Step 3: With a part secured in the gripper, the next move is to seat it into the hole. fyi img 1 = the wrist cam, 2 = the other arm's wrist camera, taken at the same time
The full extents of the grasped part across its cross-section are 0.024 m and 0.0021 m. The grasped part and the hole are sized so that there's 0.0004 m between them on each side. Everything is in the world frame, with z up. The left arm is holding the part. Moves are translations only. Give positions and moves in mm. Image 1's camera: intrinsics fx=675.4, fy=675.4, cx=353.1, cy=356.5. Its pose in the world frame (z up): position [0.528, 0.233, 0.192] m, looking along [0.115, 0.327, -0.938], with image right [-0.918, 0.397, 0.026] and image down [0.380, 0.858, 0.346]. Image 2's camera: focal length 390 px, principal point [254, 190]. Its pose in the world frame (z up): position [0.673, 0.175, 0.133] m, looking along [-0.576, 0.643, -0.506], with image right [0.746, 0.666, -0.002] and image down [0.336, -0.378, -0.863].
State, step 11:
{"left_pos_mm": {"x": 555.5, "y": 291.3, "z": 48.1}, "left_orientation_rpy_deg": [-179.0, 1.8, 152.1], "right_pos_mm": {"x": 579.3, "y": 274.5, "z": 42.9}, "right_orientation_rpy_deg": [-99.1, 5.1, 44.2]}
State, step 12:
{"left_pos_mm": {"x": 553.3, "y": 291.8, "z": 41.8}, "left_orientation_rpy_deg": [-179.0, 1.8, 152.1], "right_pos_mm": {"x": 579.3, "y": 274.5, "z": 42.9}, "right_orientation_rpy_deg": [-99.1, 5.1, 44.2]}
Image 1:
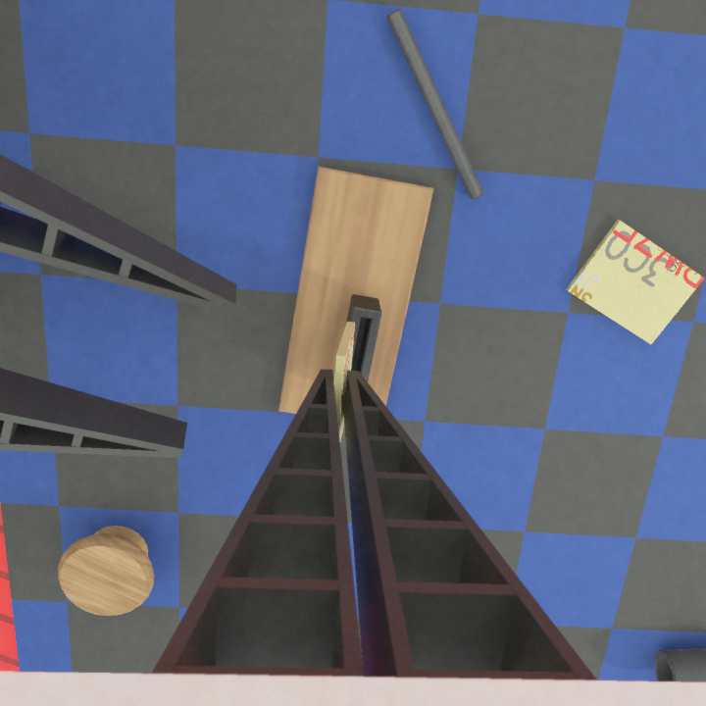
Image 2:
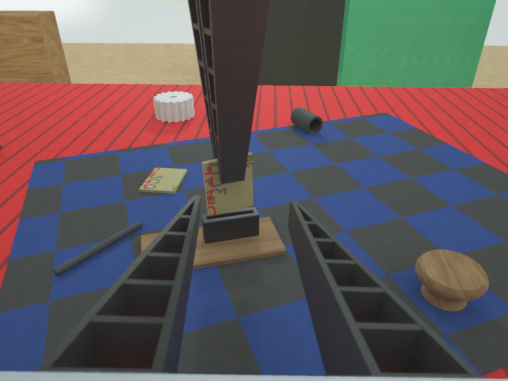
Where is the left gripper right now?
{"x": 553.3, "y": 291.8, "z": 41.8}
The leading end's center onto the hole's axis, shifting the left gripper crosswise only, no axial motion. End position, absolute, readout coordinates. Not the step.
{"x": 551.0, "y": 293.5, "z": 41.8}
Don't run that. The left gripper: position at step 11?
{"x": 555.5, "y": 291.3, "z": 48.1}
